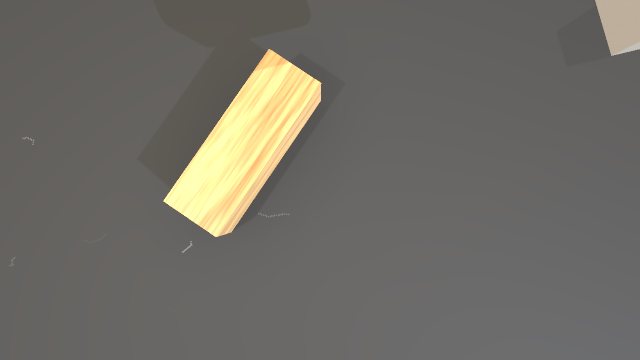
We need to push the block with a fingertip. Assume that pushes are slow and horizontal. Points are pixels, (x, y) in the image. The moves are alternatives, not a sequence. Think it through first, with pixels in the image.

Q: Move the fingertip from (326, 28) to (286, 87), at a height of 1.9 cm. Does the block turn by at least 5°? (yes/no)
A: Center of mass: (249, 146)
The line of the push goes through the center of mass.
That leaves almost no lever to turn it.
Answer: no

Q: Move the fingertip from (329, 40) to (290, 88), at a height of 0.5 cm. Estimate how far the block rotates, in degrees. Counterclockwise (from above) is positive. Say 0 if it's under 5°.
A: Center of mass: (249, 146)
Looking along the push, its line passes 0.4 cm right of the center of mass.
That leaves almost no lever to turn it.
Answer: 0

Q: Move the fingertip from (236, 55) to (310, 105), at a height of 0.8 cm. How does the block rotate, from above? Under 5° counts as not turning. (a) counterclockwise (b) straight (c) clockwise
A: Center of mass: (249, 146)
Looking along the push, its line passes 3.5 cm left of the center of mass.
Pushing on the left turns it clockwise.
Answer: c

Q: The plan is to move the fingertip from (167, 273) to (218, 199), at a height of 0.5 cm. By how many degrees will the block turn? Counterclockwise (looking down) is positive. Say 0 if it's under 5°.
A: Center of mass: (249, 146)
The line of the push goes through the center of mass.
That leaves almost no lever to turn it.
Answer: 0

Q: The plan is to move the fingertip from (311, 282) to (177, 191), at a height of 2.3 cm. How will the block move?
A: Center of mass: (249, 146)
Looking along the push, its line passes 3.5 cm left of the center of mass.
Pushing on the left turns it clockwise.
Answer: It slides, and turns clockwise by about 40° (seen from above).

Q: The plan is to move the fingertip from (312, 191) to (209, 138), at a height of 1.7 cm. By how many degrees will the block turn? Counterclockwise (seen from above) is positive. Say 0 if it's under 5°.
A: Center of mass: (249, 146)
Looking along the push, its line passes 0.5 cm left of the center of mass.
Pushing on the left turns it clockwise.
Answer: -43
